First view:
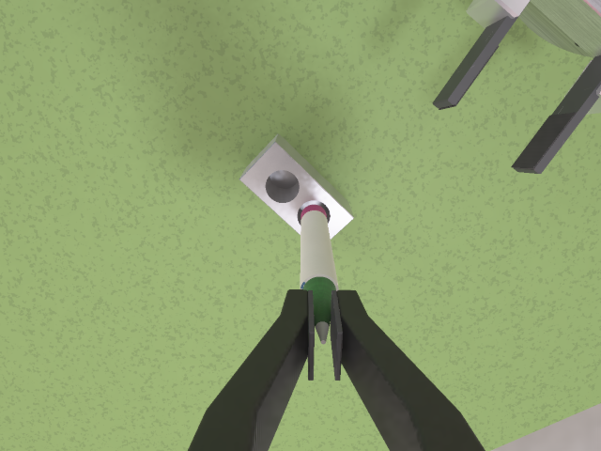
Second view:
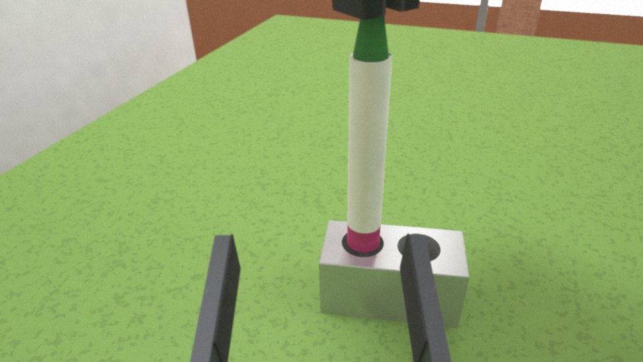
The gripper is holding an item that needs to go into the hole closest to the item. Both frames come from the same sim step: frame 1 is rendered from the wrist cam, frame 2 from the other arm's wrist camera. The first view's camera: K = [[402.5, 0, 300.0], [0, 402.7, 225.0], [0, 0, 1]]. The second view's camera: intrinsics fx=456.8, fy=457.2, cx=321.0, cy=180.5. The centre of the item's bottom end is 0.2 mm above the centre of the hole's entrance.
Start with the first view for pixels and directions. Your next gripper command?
It's lined up and straight, so guide it straight in.
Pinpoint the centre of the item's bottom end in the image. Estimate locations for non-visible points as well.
x=313, y=216
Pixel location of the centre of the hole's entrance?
x=313, y=216
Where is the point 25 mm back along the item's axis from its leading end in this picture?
x=314, y=229
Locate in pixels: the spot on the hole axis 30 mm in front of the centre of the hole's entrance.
x=315, y=232
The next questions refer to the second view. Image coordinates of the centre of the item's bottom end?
x=363, y=242
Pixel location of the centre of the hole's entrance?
x=362, y=242
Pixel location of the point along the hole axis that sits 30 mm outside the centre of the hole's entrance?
x=364, y=197
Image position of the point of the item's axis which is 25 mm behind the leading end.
x=364, y=205
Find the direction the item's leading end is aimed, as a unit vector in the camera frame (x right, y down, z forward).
[0.02, 0.82, 0.56]
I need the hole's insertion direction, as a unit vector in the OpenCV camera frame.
[0.02, 0.83, 0.56]
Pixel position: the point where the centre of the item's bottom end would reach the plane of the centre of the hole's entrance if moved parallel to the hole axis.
x=363, y=242
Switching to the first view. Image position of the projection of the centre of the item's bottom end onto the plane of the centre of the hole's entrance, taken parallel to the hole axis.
x=313, y=215
